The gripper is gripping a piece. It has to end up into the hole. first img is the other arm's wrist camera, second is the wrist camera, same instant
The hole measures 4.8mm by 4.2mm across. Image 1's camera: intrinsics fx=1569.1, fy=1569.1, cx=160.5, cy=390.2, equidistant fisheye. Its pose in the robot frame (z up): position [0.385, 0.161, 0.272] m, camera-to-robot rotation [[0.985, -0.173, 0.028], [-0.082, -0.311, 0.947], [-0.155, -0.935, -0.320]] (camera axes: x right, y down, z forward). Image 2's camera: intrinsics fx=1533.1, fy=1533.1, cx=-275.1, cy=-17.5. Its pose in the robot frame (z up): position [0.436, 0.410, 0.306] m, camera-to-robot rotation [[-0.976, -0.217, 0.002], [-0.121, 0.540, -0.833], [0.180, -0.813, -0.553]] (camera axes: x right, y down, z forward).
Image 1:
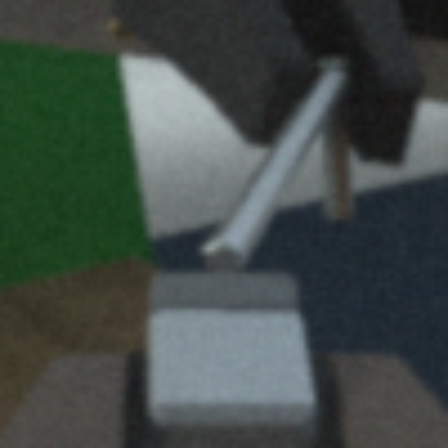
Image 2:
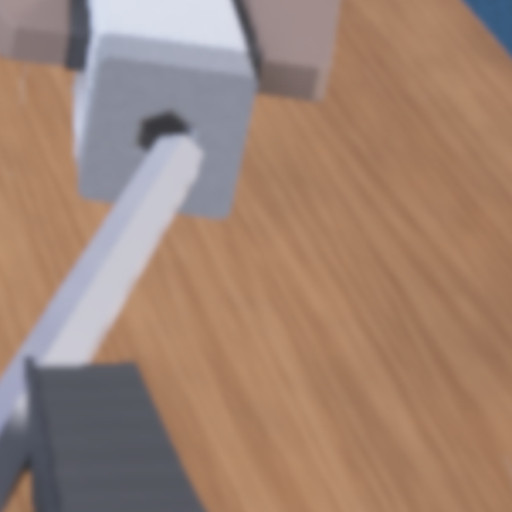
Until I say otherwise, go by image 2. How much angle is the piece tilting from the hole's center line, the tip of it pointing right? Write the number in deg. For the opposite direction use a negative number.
+16.1
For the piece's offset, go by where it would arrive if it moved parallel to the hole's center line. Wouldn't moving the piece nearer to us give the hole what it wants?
No
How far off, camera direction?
3 mm too close to the camera.
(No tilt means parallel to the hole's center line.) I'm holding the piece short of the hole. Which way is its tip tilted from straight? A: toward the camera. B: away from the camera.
B
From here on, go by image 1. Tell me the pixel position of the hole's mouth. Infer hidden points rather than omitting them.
(221, 340)
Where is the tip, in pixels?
(221, 260)
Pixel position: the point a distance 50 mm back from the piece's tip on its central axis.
(325, 91)
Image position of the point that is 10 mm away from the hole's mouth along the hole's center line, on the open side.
(218, 292)
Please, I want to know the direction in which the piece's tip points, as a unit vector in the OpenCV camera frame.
[-0.30, 0.50, -0.81]
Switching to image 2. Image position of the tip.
(178, 155)
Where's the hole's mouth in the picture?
(165, 139)
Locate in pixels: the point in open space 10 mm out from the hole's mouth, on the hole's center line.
(174, 192)
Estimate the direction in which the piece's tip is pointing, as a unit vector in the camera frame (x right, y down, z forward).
[0.47, -0.27, 0.84]
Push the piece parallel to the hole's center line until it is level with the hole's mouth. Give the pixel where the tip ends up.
(168, 103)
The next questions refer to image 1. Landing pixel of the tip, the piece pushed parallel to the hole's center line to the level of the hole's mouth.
(225, 308)
